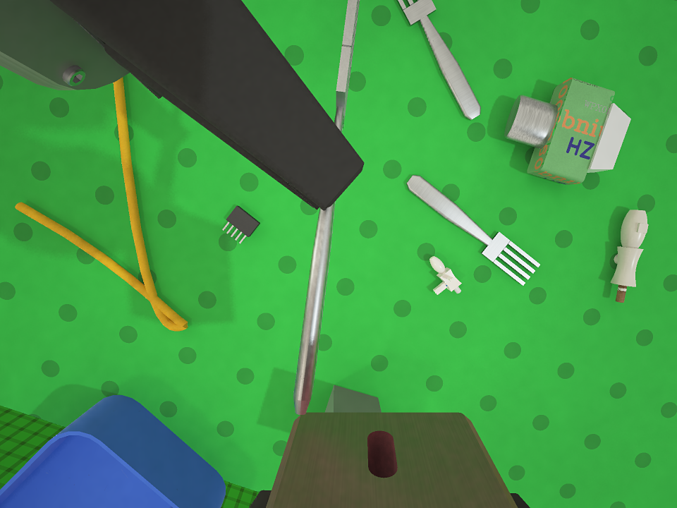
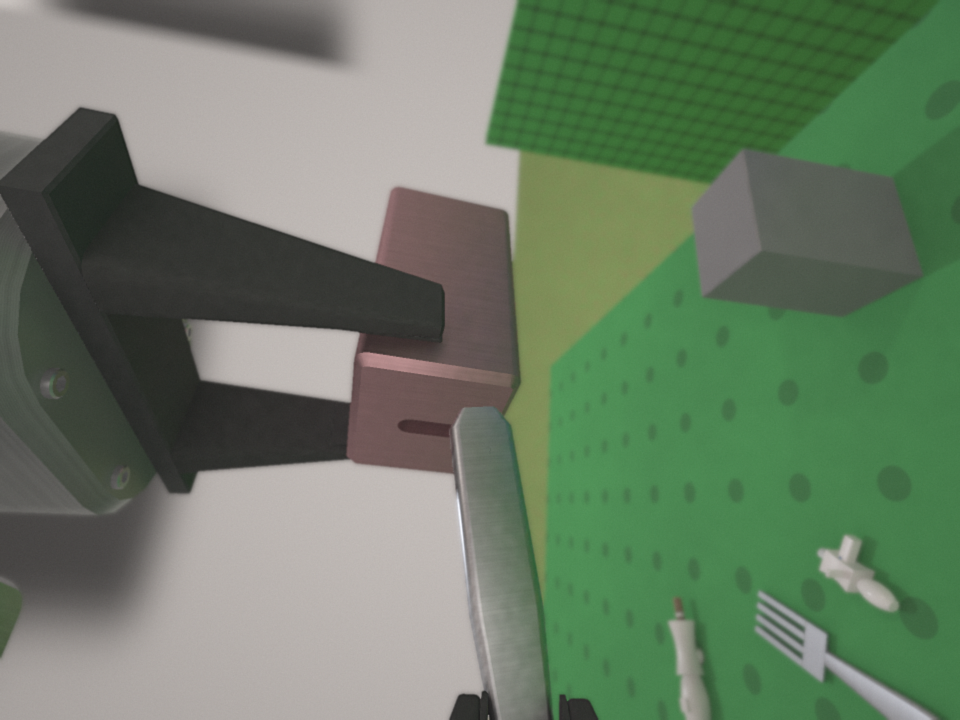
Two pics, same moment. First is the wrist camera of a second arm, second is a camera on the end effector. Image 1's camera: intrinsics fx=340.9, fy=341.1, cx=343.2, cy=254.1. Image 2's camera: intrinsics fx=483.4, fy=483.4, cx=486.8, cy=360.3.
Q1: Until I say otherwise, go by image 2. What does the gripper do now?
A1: Swing the held handle's back end 8 degrees left and 10 degrees towards the camera, pivoting on its leading end. Roll it 4 degrees clockwise, as seen from its back end. Move the held handle 10.1 mm left and 16.3 mm away from the camera. Then push it straight in.

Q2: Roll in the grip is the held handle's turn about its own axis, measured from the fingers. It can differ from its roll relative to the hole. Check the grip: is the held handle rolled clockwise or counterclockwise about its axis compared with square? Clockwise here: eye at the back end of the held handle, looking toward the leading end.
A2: Clockwise
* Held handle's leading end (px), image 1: (301, 408)
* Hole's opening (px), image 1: (381, 451)
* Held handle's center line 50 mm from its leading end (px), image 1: (329, 195)
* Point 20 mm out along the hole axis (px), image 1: (379, 359)
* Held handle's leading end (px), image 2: (478, 409)
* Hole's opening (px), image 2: (428, 428)
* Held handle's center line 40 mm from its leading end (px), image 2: (511, 644)
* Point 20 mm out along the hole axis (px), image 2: (422, 514)
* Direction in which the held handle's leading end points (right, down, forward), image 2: [-0.14, -0.86, 0.48]
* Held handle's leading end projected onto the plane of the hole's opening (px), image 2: (478, 387)
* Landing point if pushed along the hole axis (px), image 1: (302, 430)

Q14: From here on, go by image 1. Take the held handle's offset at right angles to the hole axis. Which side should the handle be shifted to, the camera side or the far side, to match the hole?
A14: The camera side, 8.6 mm.

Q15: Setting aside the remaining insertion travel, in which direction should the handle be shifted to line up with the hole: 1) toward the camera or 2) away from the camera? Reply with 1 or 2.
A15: 1
